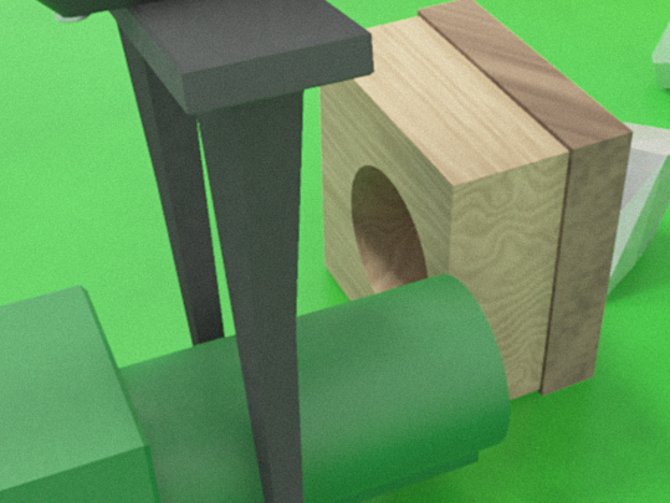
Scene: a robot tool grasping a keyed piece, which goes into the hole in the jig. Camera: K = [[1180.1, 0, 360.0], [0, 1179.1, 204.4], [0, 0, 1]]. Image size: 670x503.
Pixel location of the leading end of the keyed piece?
[466, 359]
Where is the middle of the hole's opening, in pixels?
[388, 248]
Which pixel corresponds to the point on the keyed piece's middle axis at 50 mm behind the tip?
[226, 435]
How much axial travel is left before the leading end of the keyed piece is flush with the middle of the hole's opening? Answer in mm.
0.9 mm
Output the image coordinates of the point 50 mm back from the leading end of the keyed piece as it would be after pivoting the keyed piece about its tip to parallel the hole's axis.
[231, 443]
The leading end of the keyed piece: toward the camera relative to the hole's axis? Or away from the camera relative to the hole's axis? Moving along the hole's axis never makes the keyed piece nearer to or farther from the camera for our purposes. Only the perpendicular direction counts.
Toward
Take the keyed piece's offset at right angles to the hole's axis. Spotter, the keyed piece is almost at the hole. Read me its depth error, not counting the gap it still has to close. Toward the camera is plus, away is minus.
+24.5 mm
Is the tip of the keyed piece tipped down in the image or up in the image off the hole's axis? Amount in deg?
Down, 1.8°
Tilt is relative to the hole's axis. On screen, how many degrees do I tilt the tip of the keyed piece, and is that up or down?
1.8°, up
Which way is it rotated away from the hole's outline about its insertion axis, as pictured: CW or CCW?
CCW
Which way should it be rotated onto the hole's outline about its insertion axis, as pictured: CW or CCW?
CW
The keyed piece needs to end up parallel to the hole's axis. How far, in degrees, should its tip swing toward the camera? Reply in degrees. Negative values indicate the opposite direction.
-2.1
